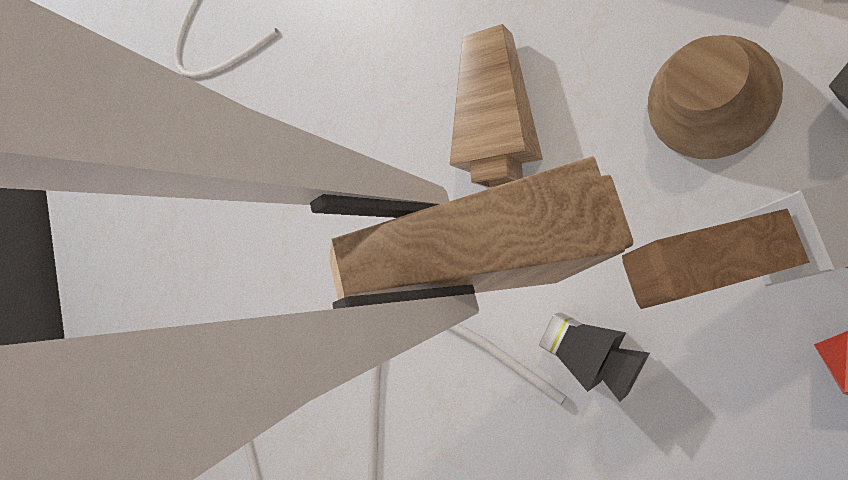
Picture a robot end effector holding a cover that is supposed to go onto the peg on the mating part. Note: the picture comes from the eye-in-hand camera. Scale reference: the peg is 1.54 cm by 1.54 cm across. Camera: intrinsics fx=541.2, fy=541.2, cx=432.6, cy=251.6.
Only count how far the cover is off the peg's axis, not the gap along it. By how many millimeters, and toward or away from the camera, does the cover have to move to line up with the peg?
6.3 mm toward the camera.

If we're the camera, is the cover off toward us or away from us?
away from us

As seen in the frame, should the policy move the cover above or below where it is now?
Below

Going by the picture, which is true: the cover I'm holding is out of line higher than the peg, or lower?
higher

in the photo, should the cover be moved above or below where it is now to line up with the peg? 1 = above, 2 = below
2
